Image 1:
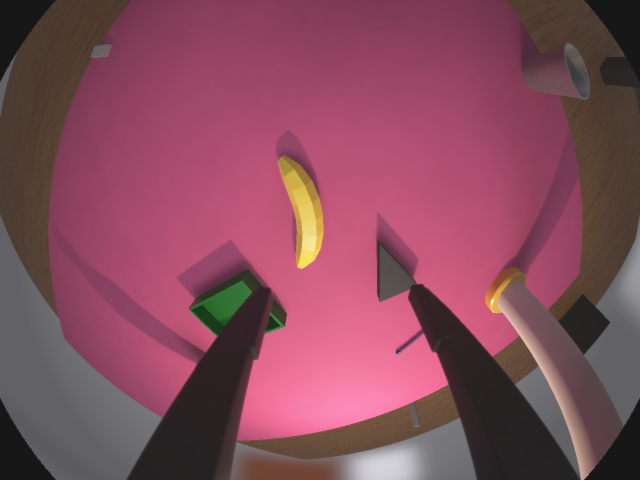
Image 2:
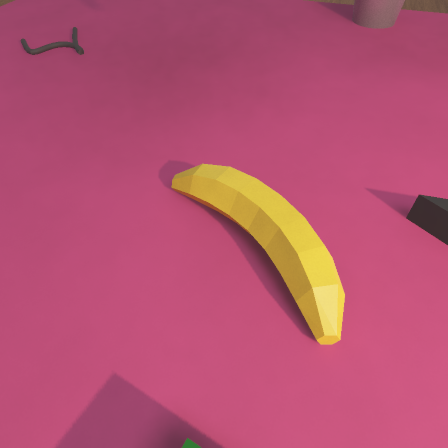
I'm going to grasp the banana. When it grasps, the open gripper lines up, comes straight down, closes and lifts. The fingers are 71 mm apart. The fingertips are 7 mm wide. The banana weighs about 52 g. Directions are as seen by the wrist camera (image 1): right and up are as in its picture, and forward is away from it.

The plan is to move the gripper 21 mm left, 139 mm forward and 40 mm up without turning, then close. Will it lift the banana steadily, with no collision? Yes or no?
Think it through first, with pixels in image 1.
Open fingertips: (279, 228) and (342, 228)
Their height above the table: 5 mm
Way in: clear.
The fingers overlap it by 20 mm from their tips.
Width at the pads: 28 mm
Once gripped, the pads press on it head-on.
Weight: about 52 g
Center of mass: (304, 216), 17 mm horizontally from the middle of where it's gripped
The pads can hold that.
Answer: Yes

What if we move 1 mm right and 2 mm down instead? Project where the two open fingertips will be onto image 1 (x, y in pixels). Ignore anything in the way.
(273, 298) and (409, 295)

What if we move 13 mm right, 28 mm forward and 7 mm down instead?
(302, 294) and (410, 291)
